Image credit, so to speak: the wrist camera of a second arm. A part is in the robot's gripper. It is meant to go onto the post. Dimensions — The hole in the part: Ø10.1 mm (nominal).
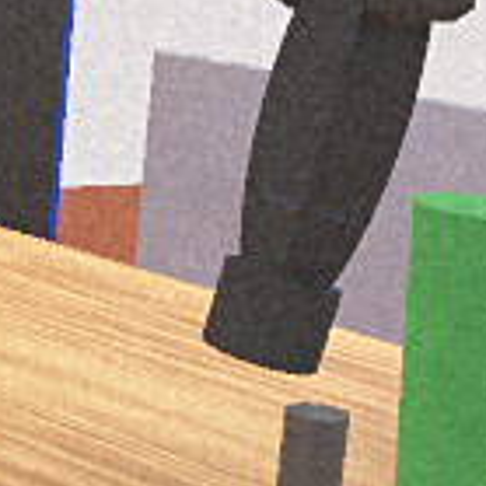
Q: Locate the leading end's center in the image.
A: (259, 354)

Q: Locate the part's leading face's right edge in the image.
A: (317, 372)

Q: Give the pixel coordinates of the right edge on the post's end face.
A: (350, 415)

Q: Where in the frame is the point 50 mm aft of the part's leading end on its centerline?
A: (361, 26)

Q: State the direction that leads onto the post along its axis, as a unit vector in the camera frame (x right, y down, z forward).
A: [-0.11, 0.97, 0.24]

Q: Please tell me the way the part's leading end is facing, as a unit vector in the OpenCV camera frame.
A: [-0.29, 0.93, 0.21]

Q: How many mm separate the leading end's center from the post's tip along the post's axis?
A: 5.4 mm

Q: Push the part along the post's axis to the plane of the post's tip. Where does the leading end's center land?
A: (255, 389)

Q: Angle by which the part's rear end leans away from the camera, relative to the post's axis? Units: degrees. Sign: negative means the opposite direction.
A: 2

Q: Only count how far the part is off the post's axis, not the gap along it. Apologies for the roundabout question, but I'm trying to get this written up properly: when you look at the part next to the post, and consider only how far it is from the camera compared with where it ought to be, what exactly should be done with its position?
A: Move it closer to the camera

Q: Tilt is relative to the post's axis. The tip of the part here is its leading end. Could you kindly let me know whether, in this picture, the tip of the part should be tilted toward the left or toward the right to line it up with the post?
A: The tip should be tilted toward the right.

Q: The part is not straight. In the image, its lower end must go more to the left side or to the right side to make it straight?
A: right
